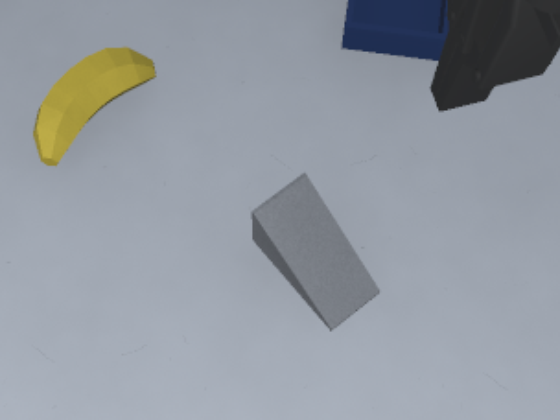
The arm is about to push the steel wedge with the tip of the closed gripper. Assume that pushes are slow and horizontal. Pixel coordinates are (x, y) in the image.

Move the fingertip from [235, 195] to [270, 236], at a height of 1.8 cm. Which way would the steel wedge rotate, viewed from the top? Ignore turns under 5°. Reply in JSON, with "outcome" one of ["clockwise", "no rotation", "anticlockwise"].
{"outcome": "anticlockwise"}
